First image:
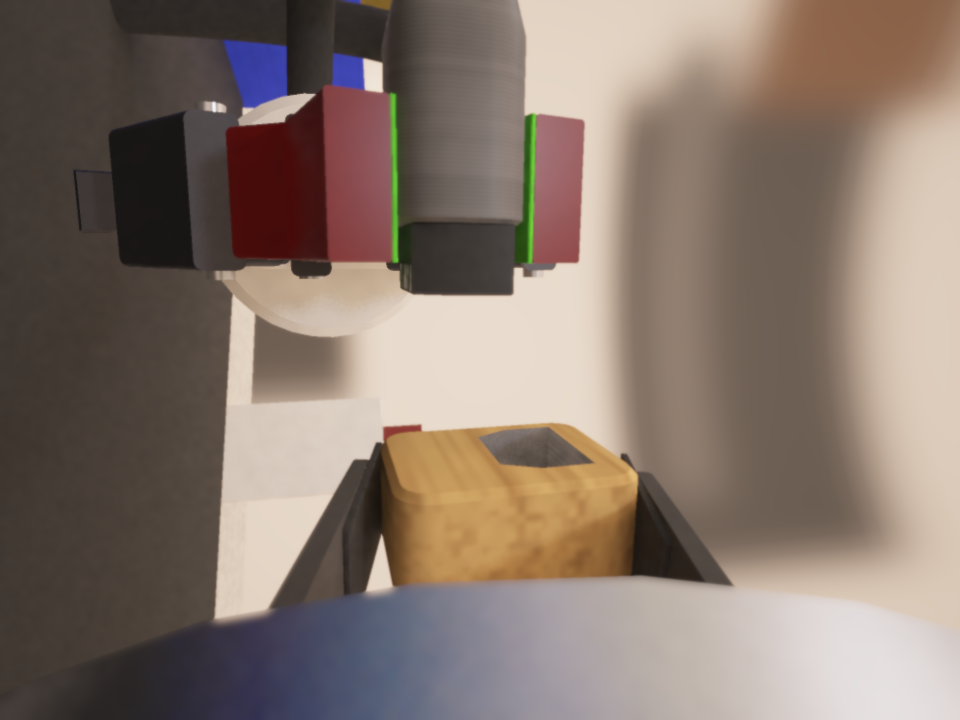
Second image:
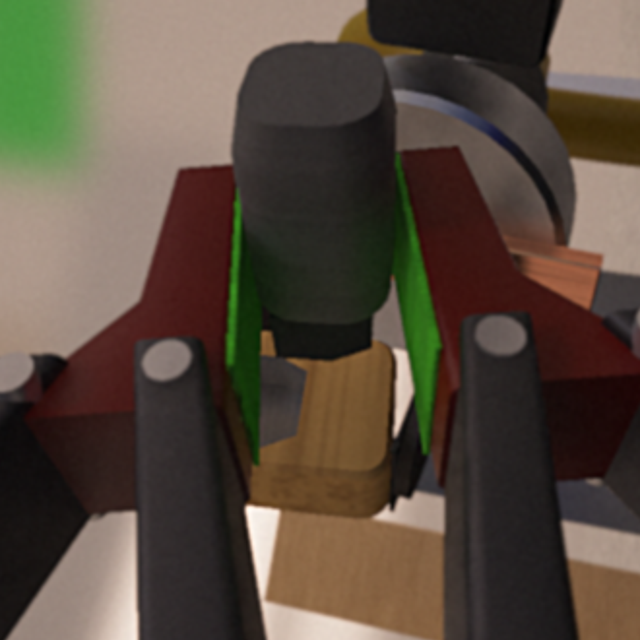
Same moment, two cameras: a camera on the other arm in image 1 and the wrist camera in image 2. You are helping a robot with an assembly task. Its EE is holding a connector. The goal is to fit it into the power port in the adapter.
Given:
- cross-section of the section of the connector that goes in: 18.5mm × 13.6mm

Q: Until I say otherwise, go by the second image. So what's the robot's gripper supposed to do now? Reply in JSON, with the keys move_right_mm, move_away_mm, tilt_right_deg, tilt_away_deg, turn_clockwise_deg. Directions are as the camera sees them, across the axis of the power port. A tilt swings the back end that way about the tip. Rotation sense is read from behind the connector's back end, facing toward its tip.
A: {"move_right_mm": -12.9, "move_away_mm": 3.3, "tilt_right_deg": 0, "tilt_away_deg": 0, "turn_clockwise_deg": 0}
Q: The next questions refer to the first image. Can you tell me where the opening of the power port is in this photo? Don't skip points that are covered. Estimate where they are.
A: [529, 446]
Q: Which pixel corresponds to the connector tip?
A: [450, 291]
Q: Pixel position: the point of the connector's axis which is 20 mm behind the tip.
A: [451, 152]
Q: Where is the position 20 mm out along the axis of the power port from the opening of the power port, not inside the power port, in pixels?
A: [533, 324]
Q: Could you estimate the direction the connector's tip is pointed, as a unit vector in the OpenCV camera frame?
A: [-0.01, 0.99, 0.17]
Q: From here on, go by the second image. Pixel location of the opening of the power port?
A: [263, 398]
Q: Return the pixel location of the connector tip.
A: [330, 312]
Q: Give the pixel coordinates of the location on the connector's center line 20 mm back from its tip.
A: [322, 215]
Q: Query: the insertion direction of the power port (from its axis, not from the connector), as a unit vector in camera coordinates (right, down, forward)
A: [0.07, 0.72, 0.70]
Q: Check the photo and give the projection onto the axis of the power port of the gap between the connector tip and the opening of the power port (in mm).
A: 25.3 mm
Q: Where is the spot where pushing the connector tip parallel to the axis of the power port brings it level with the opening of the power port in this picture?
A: [337, 403]
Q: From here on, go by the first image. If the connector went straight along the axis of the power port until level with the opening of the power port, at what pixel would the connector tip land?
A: [450, 453]
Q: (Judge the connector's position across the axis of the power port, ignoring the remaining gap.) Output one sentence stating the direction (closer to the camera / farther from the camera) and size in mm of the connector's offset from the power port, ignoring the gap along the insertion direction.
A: The connector is 4.1 mm closer to the camera.
